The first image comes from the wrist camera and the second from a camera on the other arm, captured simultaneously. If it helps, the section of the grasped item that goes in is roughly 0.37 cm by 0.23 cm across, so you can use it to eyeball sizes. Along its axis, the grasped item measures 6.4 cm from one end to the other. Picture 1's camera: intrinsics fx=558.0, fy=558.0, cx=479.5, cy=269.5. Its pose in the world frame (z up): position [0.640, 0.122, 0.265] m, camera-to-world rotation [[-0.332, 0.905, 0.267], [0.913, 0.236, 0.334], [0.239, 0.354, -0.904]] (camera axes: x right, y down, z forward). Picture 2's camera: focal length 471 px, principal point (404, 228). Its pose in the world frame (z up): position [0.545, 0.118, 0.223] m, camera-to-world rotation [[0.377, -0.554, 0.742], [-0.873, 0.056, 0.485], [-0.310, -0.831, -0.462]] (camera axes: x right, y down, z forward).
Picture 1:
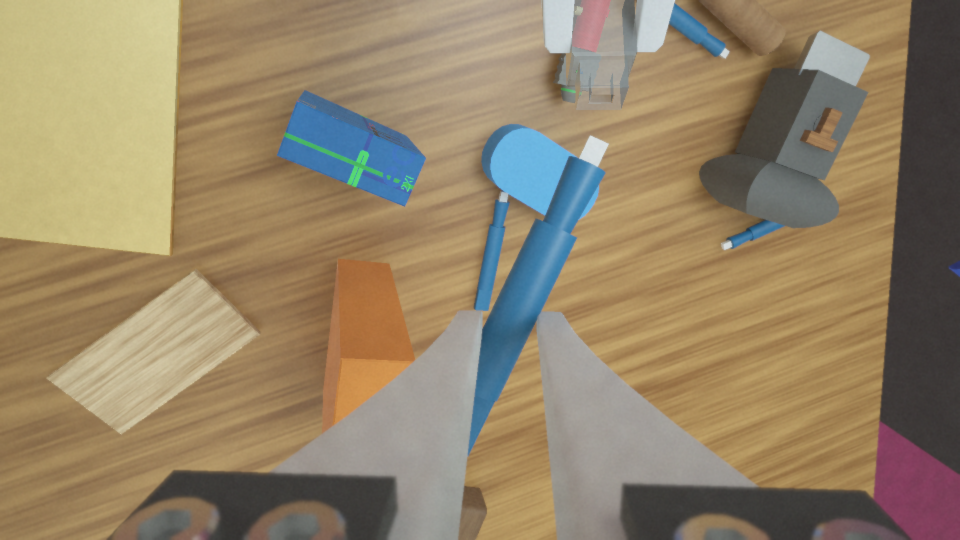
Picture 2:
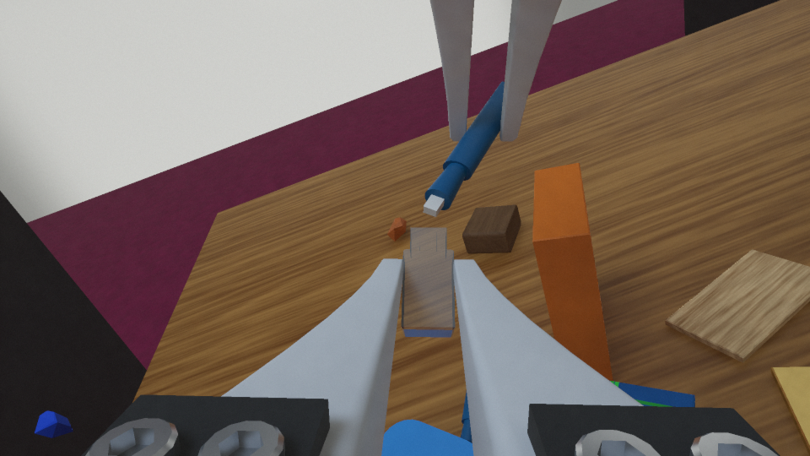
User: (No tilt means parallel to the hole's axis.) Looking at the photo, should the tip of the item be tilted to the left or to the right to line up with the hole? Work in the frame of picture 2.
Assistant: To the right.

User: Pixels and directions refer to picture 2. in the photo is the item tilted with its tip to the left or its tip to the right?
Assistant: left

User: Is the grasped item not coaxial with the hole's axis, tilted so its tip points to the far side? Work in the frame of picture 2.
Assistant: no

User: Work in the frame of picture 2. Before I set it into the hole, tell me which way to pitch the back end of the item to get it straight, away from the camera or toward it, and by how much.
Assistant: Toward the camera by 21°

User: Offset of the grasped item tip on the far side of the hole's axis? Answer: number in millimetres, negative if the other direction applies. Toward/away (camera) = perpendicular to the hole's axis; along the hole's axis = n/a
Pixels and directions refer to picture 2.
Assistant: 3

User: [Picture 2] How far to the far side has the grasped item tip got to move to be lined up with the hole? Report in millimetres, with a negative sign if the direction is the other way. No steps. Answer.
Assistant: -3
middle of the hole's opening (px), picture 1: (601, 99)
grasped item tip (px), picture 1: (598, 140)
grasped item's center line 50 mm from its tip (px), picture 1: (482, 380)
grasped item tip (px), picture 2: (429, 211)
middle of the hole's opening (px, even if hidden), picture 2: (428, 233)
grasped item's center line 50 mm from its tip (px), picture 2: (496, 110)
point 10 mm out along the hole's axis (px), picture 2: (428, 196)
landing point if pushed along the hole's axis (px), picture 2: (429, 237)
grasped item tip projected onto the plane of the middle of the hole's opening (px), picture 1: (597, 107)

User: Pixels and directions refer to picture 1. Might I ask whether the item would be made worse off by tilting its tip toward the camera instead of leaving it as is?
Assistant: Yes

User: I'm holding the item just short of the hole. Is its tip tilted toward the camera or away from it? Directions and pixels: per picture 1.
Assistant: Toward the camera.
